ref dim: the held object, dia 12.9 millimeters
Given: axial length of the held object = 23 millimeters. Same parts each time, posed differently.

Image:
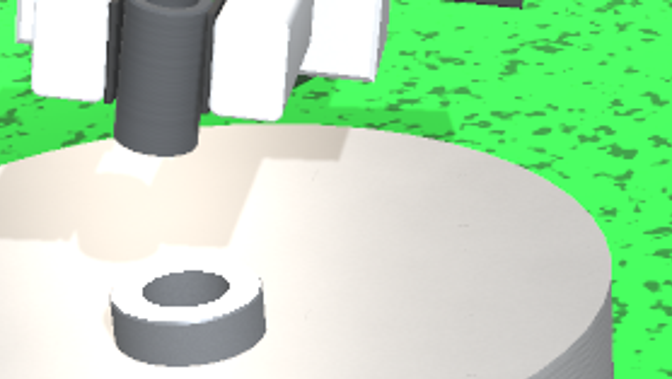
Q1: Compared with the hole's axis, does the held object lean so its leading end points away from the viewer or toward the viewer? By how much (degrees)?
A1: 3 degrees away
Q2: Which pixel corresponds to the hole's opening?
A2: [185, 289]
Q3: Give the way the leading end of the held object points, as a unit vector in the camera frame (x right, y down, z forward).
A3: [-0.15, 0.82, 0.55]
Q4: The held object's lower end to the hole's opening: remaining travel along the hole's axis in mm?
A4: 26.4 mm

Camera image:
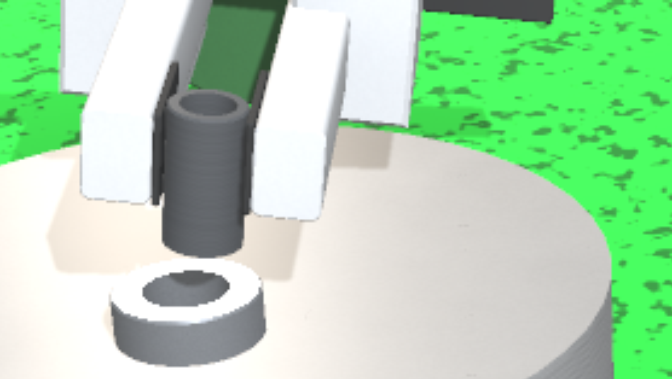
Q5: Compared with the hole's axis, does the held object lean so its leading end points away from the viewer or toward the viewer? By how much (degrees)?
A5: 2 degrees away
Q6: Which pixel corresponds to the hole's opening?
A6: [185, 289]
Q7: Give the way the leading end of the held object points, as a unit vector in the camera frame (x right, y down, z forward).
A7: [-0.09, 0.83, 0.55]
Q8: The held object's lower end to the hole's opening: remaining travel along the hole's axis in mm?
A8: 6.7 mm

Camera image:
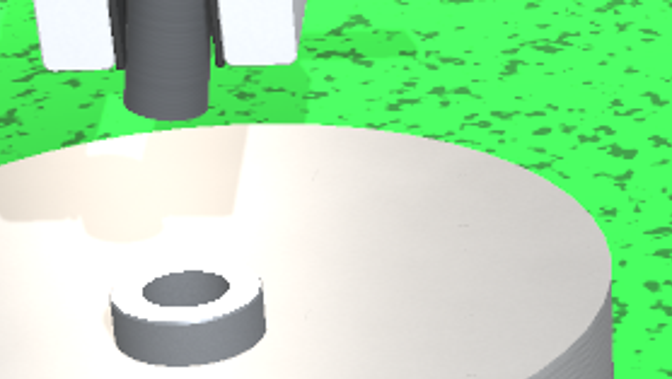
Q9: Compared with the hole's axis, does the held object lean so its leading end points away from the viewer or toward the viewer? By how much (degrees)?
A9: 1 degree away
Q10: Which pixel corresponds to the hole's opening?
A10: [185, 289]
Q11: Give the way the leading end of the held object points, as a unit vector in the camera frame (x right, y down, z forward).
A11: [-0.10, 0.83, 0.54]
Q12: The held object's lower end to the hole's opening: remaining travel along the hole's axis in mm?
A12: 30.8 mm
